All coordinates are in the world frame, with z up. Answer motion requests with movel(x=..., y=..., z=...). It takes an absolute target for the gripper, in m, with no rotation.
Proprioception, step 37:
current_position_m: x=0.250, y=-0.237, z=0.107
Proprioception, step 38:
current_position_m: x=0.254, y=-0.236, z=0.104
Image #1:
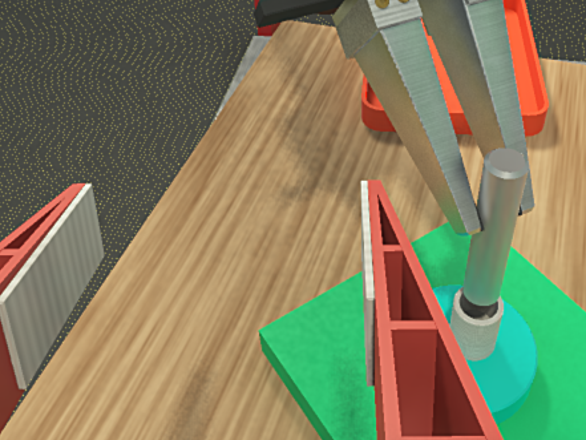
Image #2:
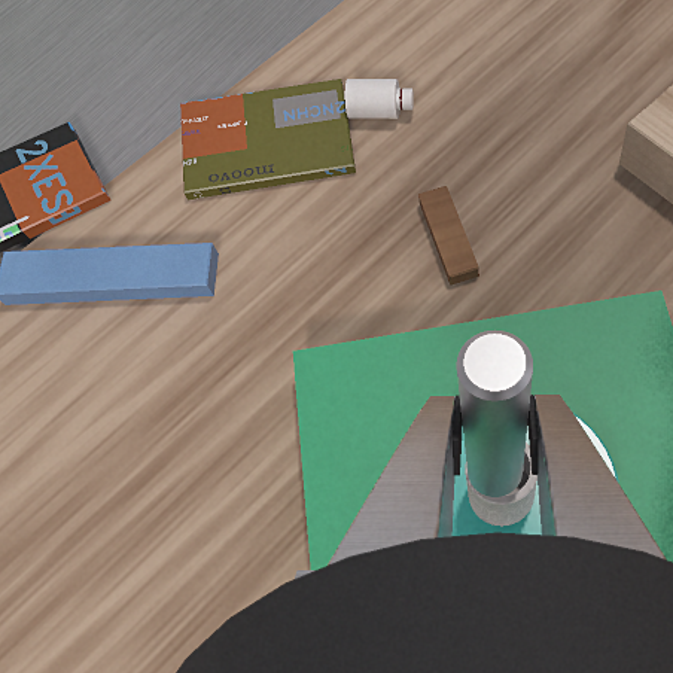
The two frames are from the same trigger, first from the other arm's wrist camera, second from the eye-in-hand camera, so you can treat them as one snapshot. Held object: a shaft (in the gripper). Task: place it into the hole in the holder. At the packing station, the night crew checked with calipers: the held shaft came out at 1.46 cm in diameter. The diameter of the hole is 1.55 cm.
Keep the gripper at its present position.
movel(x=0.254, y=-0.236, z=0.104)
